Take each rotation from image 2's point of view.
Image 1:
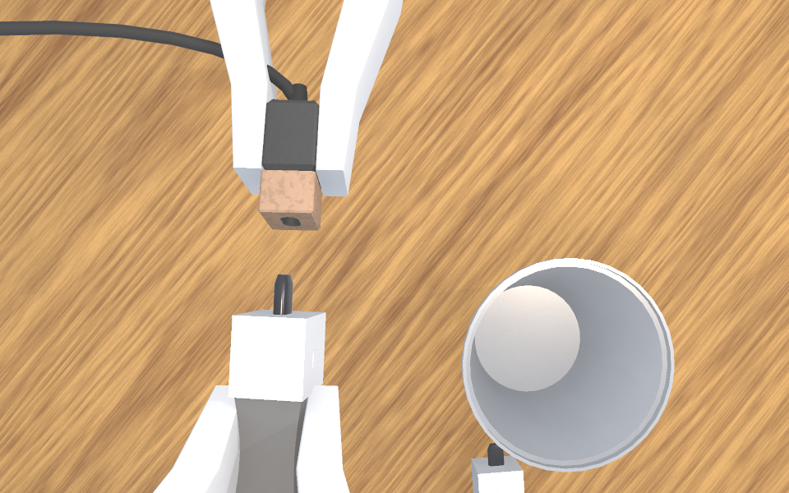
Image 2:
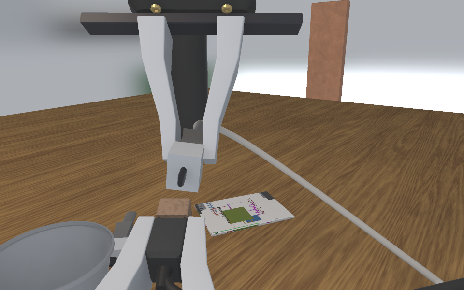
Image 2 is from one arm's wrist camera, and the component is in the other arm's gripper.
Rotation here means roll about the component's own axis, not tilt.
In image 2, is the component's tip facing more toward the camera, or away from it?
Toward
